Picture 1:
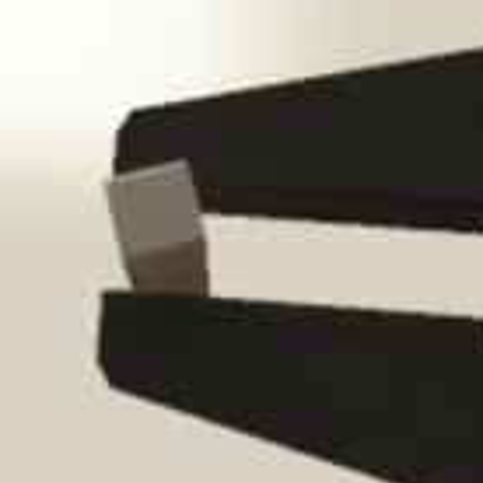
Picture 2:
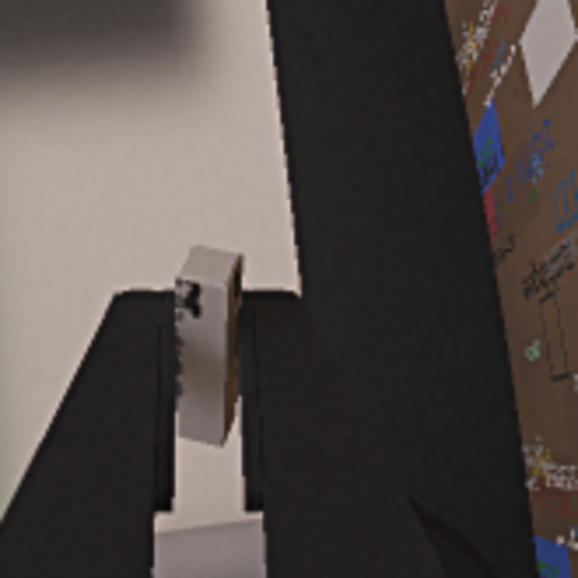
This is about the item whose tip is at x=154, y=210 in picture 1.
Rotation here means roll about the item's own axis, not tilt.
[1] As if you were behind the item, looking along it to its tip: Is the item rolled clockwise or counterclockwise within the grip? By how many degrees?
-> Clockwise, 18°
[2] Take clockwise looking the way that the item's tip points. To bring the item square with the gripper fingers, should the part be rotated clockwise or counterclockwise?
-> Counterclockwise
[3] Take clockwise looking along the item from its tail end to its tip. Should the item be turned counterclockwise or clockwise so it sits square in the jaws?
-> Counterclockwise
